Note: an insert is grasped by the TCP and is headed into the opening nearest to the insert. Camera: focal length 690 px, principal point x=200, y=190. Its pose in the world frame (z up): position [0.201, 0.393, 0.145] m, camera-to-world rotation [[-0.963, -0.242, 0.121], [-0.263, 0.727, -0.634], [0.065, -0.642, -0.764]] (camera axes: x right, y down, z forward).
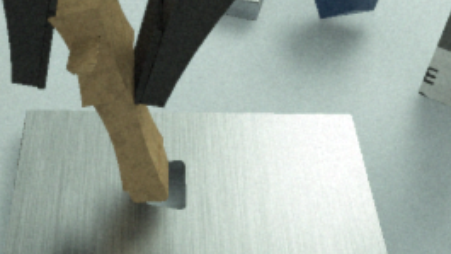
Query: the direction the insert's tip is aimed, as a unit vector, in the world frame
[-0.30, 0.07, -0.95]
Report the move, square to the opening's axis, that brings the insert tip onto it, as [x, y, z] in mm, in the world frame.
[-2.8, -3.9, 0.0]
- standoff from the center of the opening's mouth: 3.3 mm
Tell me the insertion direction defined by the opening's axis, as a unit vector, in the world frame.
[0.00, 0.00, -1.00]
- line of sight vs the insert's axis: 51.6°
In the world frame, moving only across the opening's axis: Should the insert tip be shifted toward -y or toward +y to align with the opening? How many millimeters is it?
3.9 mm -y
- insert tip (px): x=150, y=184
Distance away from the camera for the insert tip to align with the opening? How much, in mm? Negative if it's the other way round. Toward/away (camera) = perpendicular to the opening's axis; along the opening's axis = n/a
2.9
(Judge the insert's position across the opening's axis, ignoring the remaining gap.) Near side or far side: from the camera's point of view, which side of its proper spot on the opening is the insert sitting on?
Near side
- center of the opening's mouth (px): x=165, y=183
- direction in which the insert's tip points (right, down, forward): [0.21, 0.74, 0.64]
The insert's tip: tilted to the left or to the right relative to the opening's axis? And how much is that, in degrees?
15.8° right
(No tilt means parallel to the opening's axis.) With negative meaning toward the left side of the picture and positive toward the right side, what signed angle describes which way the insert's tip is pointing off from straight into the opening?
+15.8°
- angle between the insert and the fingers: 32.1°
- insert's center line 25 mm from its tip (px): x=123, y=104
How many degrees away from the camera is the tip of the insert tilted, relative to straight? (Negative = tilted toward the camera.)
-9.2°
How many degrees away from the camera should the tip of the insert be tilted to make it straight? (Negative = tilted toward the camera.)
9.2°
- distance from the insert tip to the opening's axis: 4.8 mm
